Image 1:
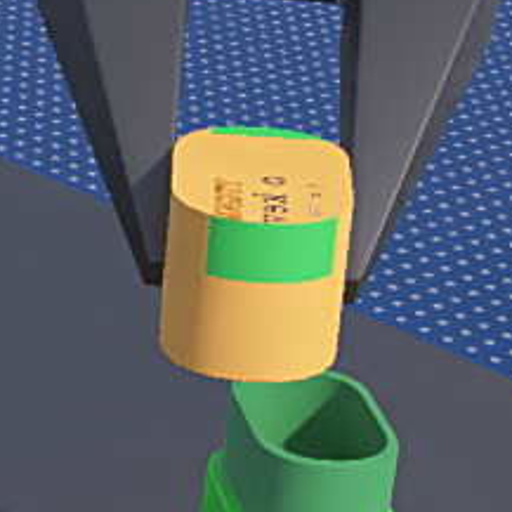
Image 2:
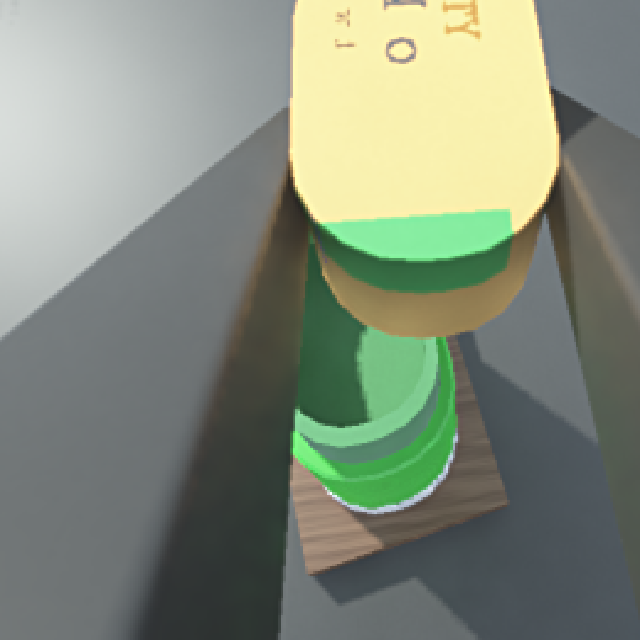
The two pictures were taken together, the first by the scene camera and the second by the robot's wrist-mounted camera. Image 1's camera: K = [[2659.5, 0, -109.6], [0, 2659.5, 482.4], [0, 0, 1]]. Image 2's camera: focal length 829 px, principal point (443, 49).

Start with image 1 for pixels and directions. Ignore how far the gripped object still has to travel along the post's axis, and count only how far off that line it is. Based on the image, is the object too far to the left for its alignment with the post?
Yes

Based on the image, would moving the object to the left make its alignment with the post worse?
Yes

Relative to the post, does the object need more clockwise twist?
No.

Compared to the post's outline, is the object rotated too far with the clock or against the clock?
with

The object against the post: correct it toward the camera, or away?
away

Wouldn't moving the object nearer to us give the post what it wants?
No
